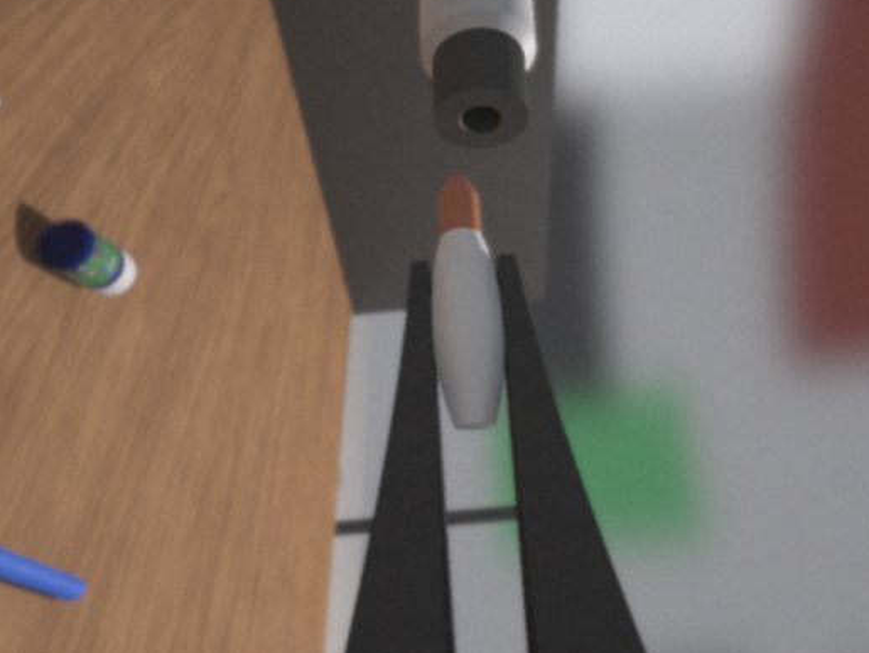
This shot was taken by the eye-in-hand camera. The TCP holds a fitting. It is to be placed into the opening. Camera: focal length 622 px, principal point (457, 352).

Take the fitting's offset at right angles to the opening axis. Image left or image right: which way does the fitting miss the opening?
Image left

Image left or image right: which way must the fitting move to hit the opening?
Image right

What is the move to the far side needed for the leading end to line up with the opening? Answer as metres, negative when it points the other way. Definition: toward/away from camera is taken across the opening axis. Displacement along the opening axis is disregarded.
-0.002

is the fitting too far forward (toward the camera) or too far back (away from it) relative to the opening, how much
too far back, 2 mm

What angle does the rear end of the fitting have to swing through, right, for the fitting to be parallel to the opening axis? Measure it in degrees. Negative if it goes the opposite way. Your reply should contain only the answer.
-2

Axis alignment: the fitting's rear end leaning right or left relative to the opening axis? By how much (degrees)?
right, 2 deg
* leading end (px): (456, 180)
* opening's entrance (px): (481, 120)
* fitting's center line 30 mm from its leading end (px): (472, 397)
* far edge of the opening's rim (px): (481, 133)
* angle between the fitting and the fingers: 0 deg
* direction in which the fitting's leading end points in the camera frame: [-0.06, -0.95, 0.31]
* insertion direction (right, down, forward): [-0.03, -0.96, 0.28]
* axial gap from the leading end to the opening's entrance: 0.008 m
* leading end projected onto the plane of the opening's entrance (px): (455, 131)
